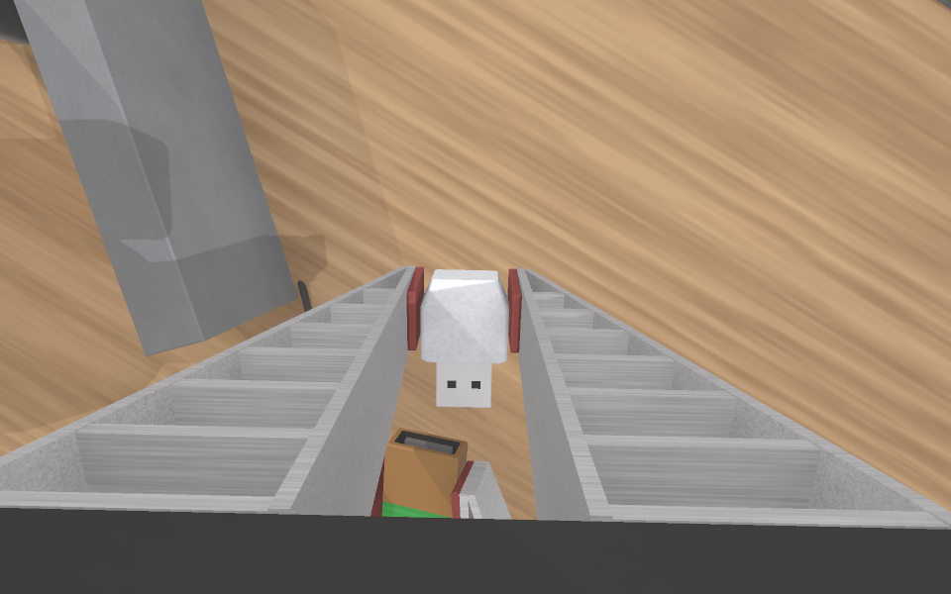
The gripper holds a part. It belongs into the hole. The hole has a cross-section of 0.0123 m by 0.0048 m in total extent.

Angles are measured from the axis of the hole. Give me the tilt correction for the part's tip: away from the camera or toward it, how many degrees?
Toward the camera, 2°
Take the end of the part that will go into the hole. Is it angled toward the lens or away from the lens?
Away from the lens
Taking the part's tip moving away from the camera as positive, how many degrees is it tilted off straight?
2°
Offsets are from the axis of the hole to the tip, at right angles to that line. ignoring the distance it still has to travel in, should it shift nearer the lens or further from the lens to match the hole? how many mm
nearer the lens, 16.6 mm
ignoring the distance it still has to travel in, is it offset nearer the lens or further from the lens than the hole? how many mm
further from the lens, 16.6 mm
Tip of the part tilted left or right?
Right
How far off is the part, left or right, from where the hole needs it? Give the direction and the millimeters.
6.9 mm right
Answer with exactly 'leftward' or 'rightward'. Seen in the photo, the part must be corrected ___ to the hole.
leftward
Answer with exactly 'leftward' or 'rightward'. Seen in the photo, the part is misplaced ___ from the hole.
rightward
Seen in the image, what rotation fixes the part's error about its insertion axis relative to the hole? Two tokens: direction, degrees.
clockwise 14
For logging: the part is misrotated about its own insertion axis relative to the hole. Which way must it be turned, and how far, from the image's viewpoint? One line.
clockwise 14 degrees
